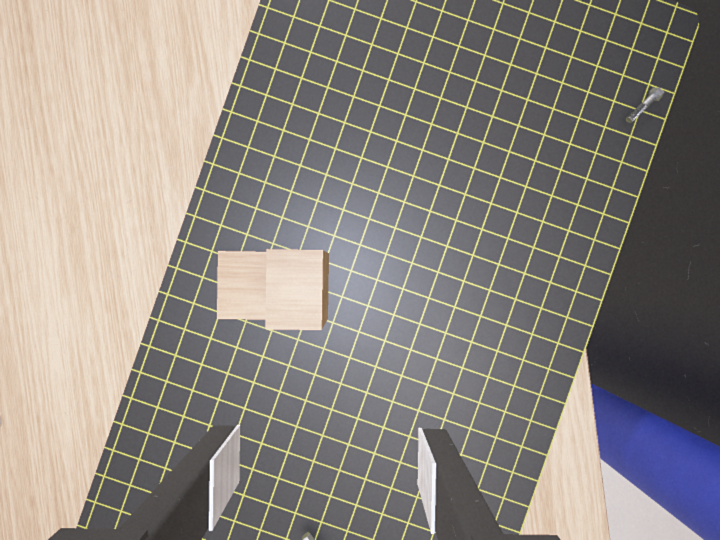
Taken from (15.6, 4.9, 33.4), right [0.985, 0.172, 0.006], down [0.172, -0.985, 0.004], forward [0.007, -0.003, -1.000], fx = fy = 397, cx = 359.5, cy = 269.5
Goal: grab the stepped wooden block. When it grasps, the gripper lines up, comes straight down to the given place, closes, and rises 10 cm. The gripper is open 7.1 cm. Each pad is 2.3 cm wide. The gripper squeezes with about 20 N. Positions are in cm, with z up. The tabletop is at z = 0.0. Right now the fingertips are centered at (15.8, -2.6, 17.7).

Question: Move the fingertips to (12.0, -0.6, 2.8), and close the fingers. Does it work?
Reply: Yes.

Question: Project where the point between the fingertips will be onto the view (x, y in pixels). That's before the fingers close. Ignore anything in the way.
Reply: (298, 330)

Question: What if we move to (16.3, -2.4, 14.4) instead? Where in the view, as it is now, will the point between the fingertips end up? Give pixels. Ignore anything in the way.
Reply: (345, 420)

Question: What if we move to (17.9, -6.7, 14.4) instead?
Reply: (362, 514)

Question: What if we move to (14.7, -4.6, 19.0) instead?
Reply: (288, 522)

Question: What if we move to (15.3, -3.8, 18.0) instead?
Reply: (311, 486)
